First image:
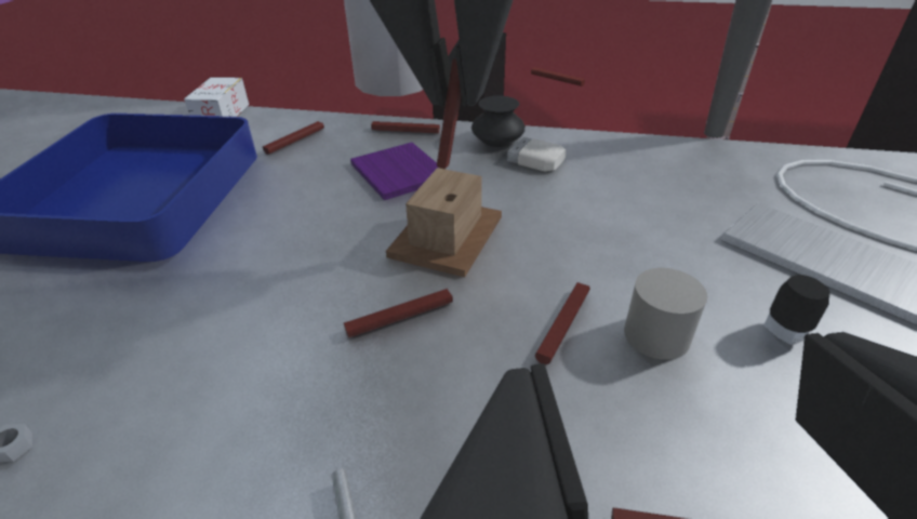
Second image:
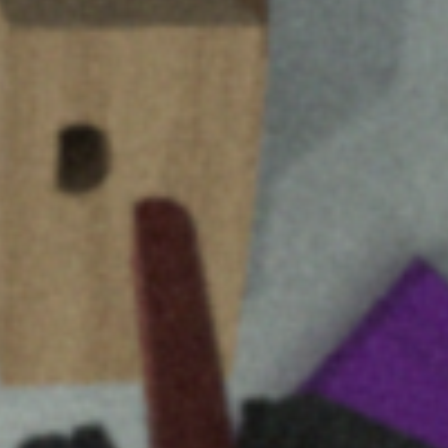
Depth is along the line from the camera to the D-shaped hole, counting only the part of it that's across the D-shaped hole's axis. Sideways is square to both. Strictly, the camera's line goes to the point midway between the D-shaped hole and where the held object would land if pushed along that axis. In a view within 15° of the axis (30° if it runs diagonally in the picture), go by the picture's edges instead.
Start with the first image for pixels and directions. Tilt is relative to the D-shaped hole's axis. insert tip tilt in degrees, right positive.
-10

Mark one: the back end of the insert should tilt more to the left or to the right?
left

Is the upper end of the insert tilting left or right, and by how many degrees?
Right, 10 degrees

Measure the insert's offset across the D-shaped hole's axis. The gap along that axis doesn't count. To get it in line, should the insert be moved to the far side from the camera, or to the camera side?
To the camera side, 1.5 mm.

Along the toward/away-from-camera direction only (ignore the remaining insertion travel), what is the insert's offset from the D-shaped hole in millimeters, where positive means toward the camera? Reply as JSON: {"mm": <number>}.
{"mm": -1.5}

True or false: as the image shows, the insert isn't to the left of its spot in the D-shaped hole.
False
